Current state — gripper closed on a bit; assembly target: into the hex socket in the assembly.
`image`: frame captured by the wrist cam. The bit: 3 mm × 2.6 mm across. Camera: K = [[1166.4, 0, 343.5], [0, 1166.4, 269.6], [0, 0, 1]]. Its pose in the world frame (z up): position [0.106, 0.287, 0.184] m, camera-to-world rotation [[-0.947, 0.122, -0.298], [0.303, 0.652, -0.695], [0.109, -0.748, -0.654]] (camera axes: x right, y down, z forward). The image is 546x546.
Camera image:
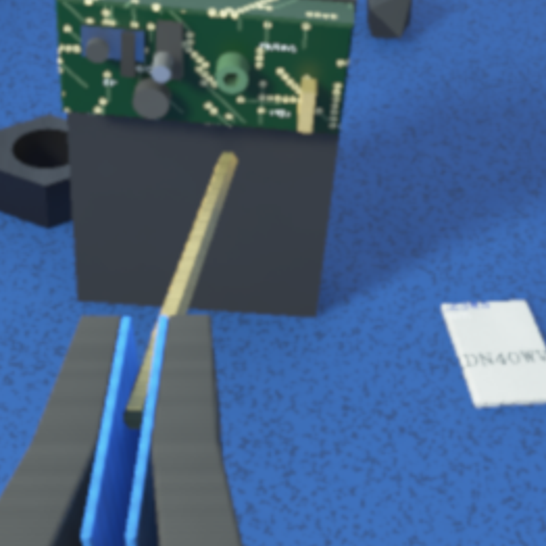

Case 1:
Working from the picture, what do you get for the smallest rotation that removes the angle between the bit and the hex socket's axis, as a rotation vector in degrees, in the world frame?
[-16, 5, 4]

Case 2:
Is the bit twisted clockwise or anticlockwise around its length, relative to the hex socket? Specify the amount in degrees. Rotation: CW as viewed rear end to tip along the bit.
Can't tell exactly from this view: probably between 22 degrees clockwise and 13 degrees anticlockwise. I'd look again from closer, or from another side.

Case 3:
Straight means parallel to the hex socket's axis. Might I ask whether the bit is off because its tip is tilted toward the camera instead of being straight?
No

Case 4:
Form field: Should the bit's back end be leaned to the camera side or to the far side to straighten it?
The back end should be leaned 17° to the far side.

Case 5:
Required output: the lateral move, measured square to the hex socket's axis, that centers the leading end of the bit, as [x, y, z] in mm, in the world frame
[0.9, -0.3, -0.6]

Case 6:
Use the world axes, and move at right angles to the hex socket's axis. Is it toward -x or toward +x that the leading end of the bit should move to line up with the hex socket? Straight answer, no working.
+x

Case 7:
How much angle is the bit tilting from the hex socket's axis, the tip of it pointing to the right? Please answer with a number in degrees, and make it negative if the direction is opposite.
5

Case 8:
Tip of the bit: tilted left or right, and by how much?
Right by 5°

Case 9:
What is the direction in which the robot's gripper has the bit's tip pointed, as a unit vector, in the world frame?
[-0.34, -0.89, -0.29]

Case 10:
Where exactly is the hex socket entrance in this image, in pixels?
[231, 79]

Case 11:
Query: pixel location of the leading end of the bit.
[228, 159]

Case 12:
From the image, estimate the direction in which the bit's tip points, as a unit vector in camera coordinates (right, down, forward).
[0.02, -0.40, 0.91]

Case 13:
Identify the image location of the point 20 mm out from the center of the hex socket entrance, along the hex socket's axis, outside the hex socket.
[224, 143]

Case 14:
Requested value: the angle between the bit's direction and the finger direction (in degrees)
18

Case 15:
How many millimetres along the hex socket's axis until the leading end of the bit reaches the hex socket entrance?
25.3 mm

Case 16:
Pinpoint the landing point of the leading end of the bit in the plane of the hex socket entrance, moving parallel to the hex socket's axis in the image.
[237, 77]

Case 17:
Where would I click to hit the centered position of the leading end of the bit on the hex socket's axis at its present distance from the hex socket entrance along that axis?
[222, 162]
